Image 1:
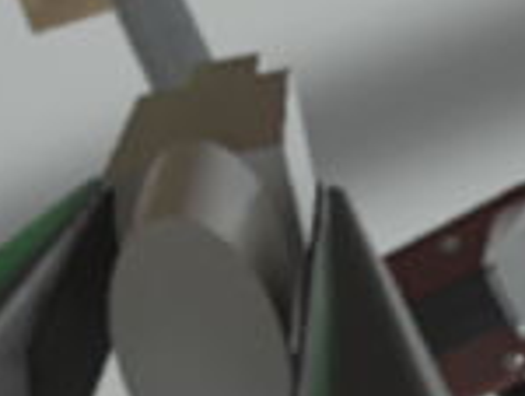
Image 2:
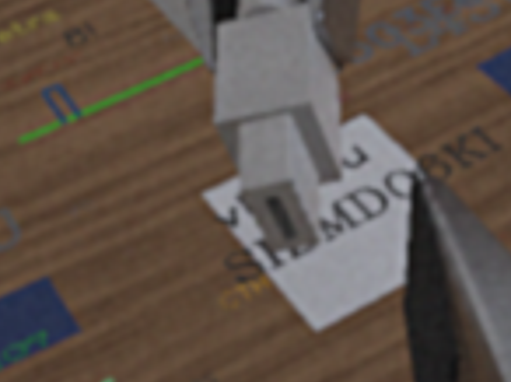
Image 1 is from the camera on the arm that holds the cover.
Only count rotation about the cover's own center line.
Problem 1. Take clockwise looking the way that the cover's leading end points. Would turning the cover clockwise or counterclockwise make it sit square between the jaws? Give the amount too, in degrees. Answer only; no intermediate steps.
Clockwise, 12 degrees
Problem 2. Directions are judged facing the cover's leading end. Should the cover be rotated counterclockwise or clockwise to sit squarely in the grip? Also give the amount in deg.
Counterclockwise, 12 degrees
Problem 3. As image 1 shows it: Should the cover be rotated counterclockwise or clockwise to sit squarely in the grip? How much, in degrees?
Clockwise, 12 degrees
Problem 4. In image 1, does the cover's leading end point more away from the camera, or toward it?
Away
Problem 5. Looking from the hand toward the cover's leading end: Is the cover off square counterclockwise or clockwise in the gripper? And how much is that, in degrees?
Counterclockwise, 12 degrees
